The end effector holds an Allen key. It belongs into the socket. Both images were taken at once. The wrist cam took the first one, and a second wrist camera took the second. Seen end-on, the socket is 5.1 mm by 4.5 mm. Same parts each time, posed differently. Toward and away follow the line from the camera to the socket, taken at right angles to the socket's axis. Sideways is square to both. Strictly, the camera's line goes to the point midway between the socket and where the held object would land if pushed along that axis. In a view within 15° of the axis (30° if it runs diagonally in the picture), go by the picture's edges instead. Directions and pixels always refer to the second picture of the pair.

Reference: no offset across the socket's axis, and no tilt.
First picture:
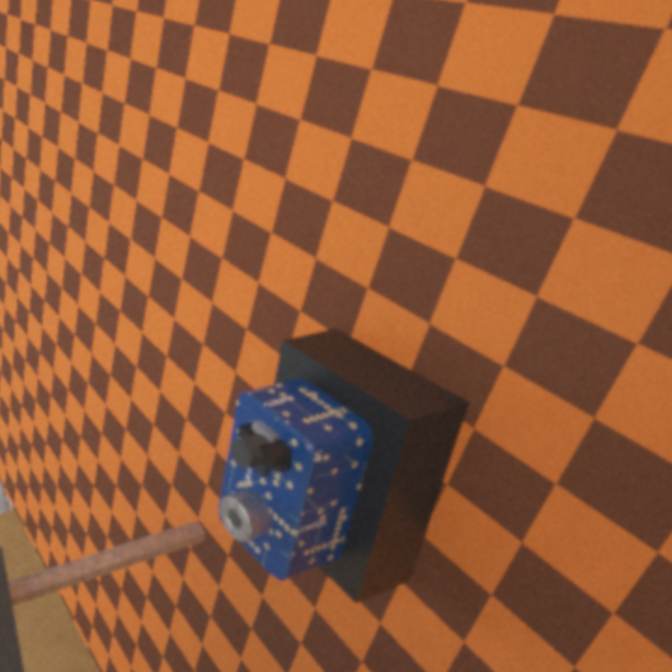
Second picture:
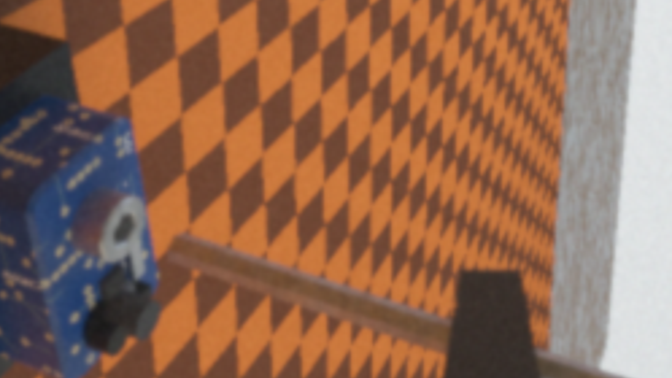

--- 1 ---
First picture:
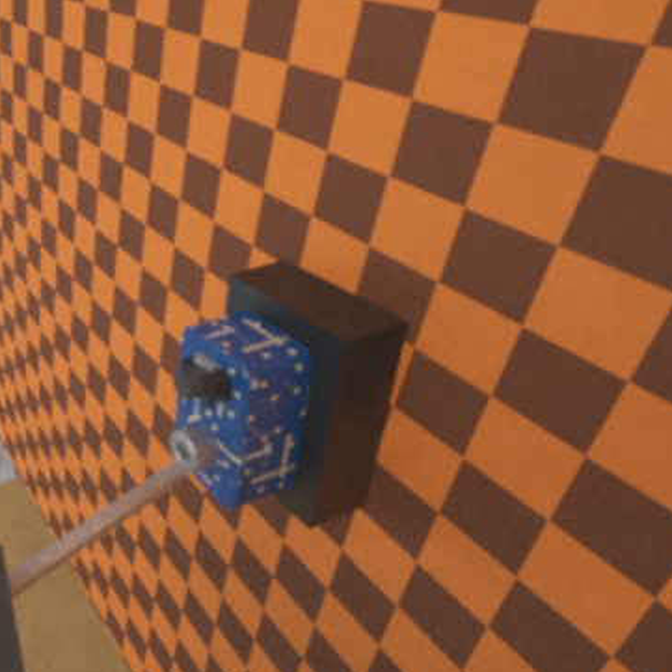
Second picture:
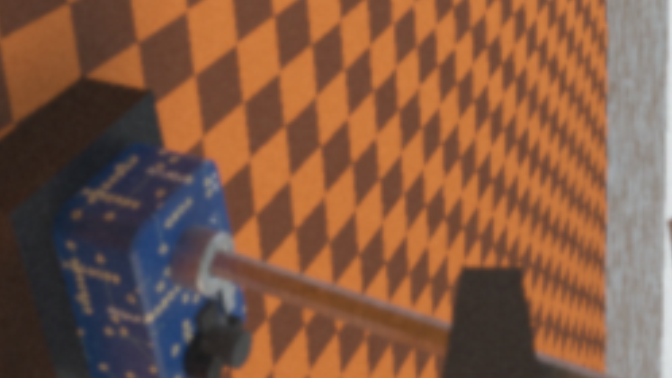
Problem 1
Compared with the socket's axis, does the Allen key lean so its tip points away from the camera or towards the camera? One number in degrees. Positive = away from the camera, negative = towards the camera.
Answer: 12
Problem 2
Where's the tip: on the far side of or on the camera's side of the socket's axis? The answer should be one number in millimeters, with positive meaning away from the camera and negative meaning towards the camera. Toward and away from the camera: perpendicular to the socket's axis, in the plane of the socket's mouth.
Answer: -3.3
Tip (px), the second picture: [217, 261]
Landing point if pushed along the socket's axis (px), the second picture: [209, 259]

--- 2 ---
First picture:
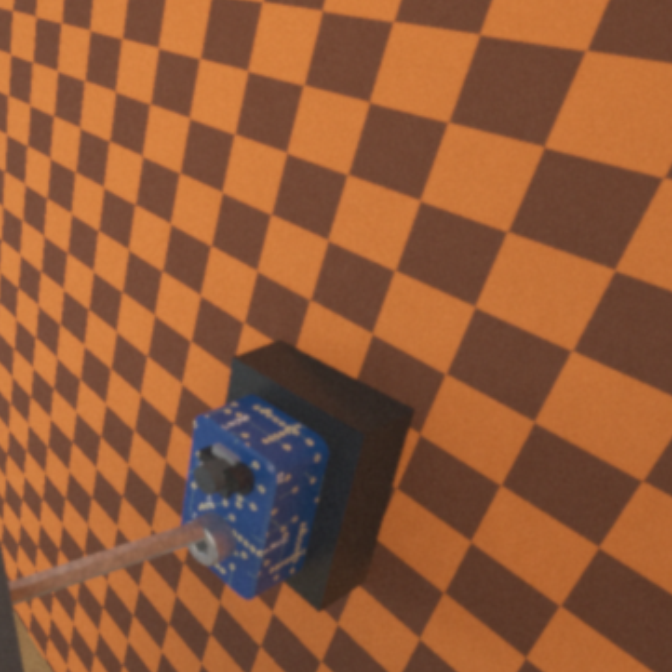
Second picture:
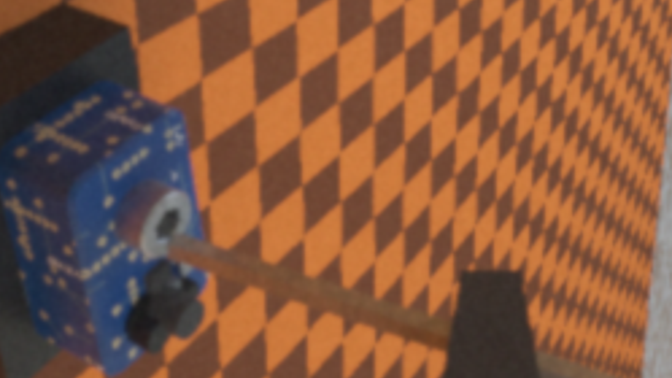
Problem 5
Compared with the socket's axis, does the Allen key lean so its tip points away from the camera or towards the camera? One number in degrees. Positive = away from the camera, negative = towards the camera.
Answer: -5
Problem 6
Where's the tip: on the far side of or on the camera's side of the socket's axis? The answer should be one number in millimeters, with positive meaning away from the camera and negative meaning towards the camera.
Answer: 3.4
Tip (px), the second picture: [174, 246]
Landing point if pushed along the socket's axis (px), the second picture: [172, 245]

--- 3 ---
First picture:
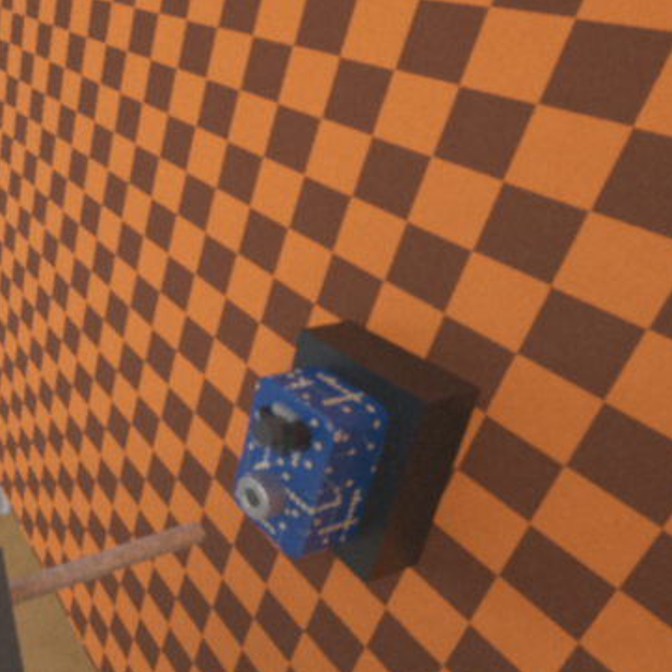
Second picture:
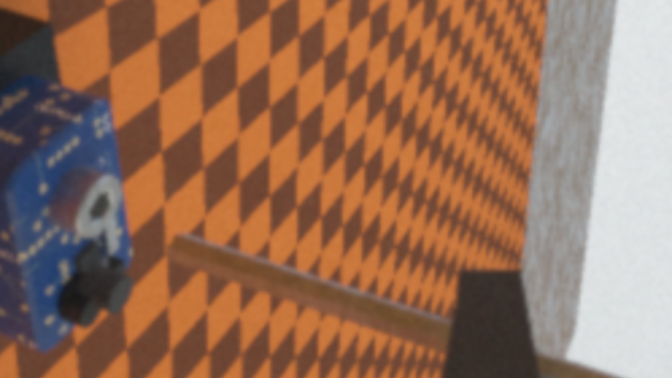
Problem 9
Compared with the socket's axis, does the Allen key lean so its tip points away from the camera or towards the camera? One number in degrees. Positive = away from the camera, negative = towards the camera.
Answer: 2
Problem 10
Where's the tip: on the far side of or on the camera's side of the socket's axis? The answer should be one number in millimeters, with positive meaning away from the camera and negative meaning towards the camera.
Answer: -3.0
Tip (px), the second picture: [174, 246]
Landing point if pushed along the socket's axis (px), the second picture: [86, 213]

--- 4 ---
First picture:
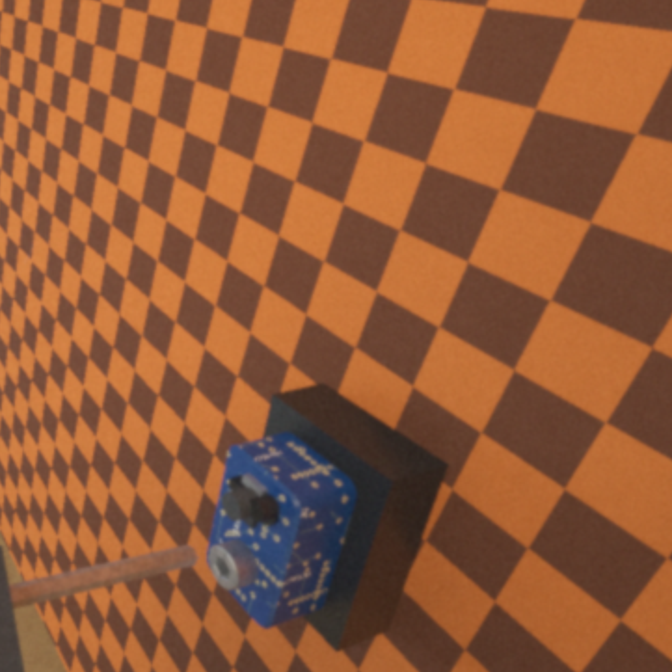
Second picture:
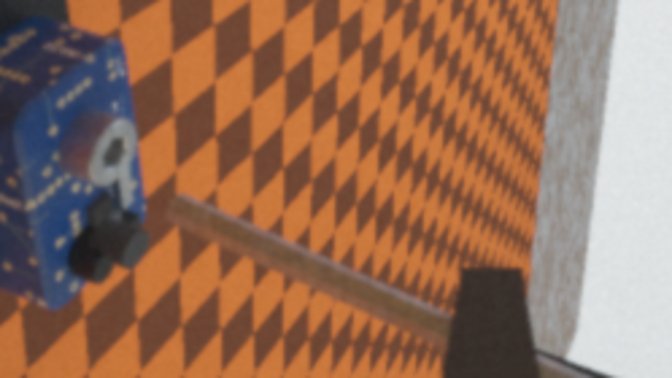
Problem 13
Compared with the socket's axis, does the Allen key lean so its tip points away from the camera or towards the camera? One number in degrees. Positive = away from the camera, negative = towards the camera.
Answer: -4
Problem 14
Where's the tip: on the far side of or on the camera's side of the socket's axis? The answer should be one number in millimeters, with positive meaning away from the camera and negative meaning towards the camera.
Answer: 5.6
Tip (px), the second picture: [173, 206]
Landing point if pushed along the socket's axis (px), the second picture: [122, 187]

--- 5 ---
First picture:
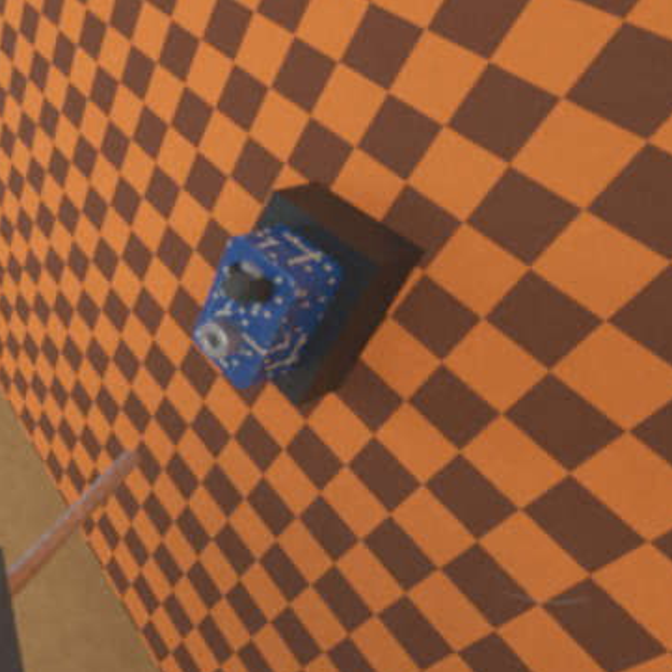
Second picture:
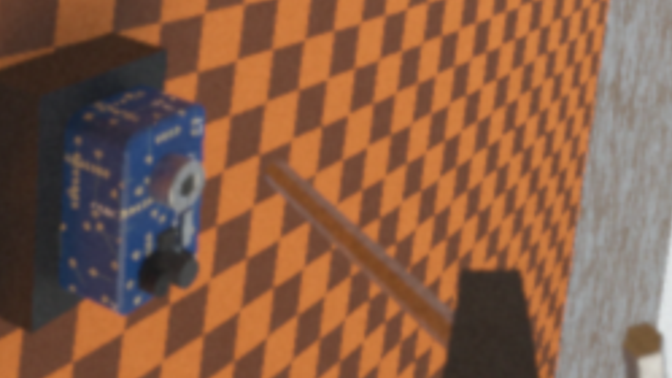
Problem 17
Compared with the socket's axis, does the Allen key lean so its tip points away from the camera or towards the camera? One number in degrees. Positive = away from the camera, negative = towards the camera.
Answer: 16
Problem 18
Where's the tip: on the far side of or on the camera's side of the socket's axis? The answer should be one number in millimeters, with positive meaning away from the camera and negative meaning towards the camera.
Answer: -20.6
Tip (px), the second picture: [274, 170]
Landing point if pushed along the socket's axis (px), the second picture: [145, 124]
